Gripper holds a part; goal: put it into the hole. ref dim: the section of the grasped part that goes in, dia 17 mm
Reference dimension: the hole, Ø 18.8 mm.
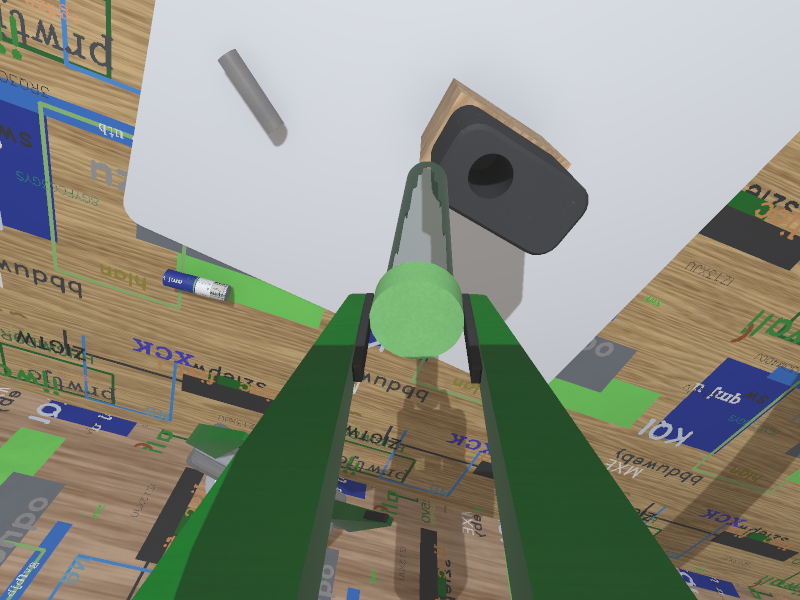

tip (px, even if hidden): (426, 181)
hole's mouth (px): (490, 176)
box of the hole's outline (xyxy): [468, 153, 513, 198]
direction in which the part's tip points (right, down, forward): [0.07, -0.54, 0.84]
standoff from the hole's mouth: 1.9 mm
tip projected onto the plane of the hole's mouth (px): (426, 180)
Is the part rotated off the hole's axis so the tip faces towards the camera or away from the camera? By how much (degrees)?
away, 1 degree
